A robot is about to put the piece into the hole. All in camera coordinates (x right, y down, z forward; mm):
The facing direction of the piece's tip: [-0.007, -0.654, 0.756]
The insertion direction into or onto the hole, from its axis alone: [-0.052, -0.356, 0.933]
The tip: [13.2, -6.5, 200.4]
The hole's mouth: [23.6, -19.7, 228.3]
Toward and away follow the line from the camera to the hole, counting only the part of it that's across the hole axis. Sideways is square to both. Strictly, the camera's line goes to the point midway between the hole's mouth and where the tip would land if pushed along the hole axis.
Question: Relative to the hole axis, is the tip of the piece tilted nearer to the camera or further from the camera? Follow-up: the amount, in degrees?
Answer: nearer, 17 degrees
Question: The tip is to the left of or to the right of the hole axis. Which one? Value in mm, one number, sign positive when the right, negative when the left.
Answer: -11.9
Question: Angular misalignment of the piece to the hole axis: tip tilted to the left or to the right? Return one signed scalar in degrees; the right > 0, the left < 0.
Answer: 10
